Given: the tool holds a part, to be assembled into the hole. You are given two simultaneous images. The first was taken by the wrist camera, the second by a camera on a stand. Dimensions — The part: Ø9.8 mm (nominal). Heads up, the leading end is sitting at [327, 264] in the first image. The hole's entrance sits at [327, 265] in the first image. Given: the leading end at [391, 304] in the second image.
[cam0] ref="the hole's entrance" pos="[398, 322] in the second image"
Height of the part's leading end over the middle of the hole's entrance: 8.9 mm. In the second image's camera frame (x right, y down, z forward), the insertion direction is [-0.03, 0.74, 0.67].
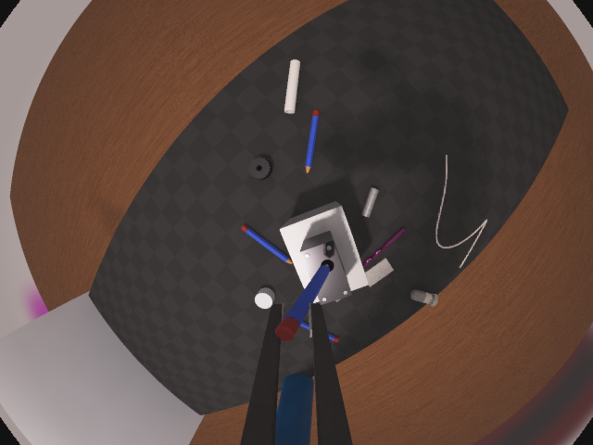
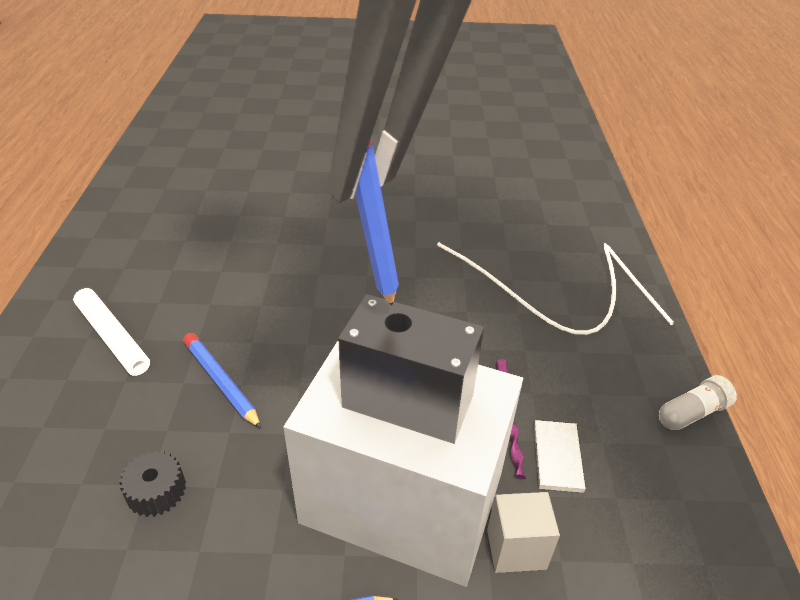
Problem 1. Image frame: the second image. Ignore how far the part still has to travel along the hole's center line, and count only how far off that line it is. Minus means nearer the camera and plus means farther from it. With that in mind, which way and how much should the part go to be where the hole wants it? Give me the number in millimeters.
-2.6 mm

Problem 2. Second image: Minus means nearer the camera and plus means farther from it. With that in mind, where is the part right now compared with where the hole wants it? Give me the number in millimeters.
+2.6 mm

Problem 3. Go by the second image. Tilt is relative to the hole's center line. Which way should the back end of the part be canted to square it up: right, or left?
It should be canted right.

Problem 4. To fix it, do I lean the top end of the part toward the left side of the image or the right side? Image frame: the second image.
Right side

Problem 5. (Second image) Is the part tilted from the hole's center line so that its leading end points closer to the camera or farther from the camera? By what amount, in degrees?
Farther, 10.5°

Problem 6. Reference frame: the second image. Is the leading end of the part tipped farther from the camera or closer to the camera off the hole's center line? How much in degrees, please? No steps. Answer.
Farther, 10.5°
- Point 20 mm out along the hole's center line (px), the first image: [328, 273]
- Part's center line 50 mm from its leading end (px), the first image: [312, 289]
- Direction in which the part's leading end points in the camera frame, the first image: [0.33, -0.16, 0.93]
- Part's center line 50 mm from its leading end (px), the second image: [375, 229]
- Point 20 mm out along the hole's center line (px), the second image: [399, 290]
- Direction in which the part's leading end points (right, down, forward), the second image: [0.11, 0.60, 0.79]
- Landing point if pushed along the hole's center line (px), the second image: [391, 318]
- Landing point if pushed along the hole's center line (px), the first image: [327, 261]
